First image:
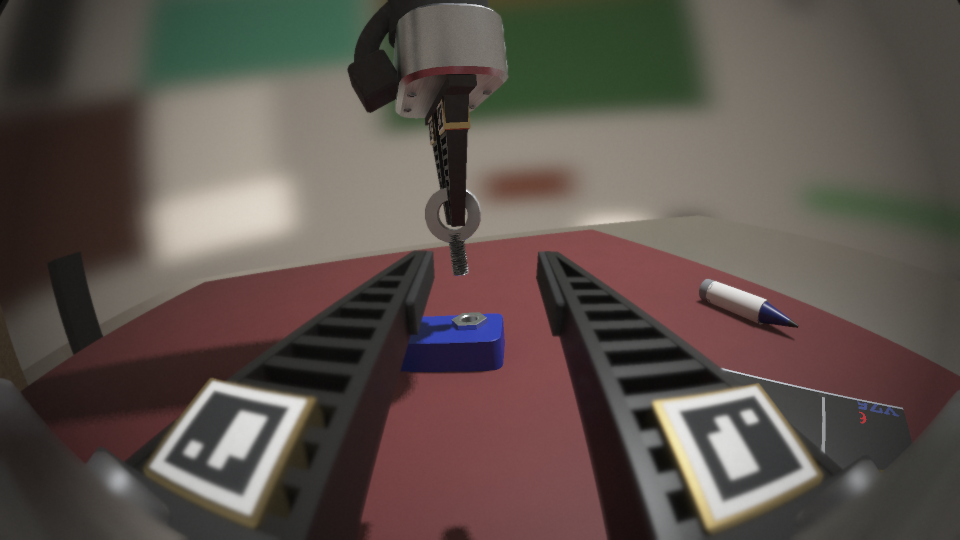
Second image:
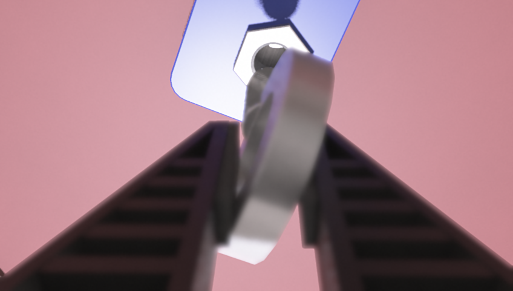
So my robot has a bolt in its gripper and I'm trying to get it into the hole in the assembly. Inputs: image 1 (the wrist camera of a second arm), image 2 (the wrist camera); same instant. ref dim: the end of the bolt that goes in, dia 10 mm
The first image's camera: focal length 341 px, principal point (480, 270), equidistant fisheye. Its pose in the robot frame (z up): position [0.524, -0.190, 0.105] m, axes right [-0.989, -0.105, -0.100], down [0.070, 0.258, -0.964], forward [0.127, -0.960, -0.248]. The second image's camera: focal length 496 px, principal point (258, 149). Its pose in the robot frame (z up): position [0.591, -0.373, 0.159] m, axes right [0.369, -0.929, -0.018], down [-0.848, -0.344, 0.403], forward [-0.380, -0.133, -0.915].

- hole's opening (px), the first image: (469, 318)
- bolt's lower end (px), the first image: (460, 273)
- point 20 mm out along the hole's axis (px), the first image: (465, 288)
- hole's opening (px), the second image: (272, 64)
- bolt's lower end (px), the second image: (268, 88)
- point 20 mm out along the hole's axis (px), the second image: (273, 85)
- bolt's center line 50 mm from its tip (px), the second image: (270, 197)
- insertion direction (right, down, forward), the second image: [0.02, -0.40, 0.92]
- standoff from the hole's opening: 29.9 mm
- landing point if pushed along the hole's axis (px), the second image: (268, 57)
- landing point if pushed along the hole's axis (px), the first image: (466, 319)
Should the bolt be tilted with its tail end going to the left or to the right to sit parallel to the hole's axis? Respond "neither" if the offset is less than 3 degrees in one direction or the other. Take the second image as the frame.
neither
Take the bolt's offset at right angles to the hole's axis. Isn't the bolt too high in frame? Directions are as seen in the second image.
Yes
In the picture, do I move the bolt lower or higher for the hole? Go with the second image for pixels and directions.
Move it lower in the picture.
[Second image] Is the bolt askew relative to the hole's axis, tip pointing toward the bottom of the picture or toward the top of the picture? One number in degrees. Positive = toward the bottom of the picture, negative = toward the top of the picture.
1
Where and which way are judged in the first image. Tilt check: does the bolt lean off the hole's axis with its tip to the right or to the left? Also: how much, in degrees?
right, 1 degree
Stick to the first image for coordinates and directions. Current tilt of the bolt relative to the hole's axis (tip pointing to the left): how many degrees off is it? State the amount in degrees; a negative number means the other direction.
-1
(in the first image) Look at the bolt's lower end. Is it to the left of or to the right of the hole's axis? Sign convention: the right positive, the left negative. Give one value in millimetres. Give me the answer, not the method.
-1.8
